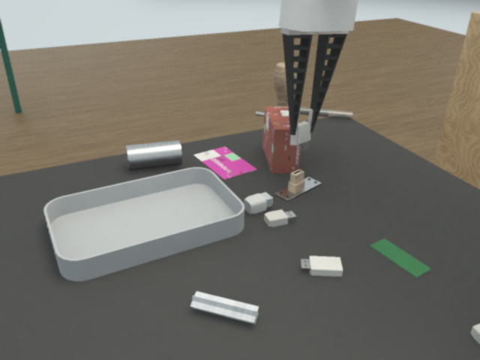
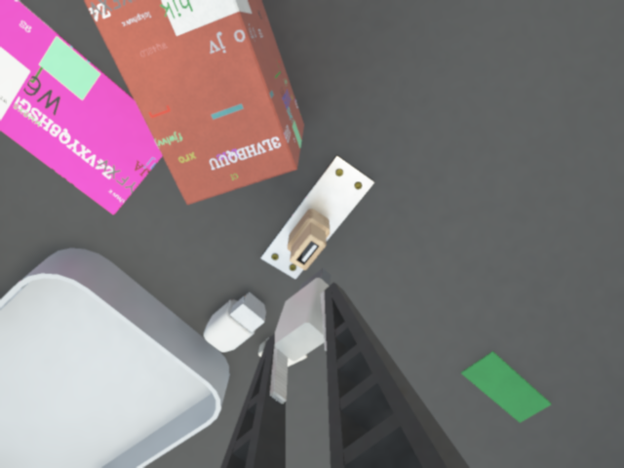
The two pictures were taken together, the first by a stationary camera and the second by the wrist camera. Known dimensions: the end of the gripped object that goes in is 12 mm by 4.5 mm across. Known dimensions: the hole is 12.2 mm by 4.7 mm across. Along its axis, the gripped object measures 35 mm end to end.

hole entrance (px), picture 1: [297, 172]
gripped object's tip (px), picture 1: [303, 149]
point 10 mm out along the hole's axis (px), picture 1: [298, 165]
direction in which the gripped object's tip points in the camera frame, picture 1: [0.11, 0.87, 0.48]
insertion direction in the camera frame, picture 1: [-0.02, 0.87, 0.49]
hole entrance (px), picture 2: [307, 253]
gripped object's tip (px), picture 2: [315, 280]
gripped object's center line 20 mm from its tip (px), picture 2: [307, 312]
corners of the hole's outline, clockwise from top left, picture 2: [311, 240], [319, 246], [304, 265], [295, 260]
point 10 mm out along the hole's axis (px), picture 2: [307, 264]
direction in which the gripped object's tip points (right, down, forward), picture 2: [0.15, -0.46, 0.88]
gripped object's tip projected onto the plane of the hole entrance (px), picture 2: [316, 243]
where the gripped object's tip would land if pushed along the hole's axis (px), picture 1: [301, 170]
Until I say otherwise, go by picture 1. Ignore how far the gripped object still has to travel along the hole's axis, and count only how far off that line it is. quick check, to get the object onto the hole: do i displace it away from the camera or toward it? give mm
toward the camera, 5 mm
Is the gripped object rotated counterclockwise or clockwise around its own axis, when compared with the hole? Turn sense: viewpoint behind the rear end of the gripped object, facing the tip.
clockwise
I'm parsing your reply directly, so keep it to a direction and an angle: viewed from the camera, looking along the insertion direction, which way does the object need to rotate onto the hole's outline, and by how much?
counterclockwise 10°
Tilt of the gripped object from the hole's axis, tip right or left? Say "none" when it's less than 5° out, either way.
right
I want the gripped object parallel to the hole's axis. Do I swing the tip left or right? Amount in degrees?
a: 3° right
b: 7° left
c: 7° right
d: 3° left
b
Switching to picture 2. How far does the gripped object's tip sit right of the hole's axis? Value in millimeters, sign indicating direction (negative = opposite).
+4
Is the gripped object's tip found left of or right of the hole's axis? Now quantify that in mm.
4 mm right
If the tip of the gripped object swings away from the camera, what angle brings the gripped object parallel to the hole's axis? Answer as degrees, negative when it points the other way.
+1
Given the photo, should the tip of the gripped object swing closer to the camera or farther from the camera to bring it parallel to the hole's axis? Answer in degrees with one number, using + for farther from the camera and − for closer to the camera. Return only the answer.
+1
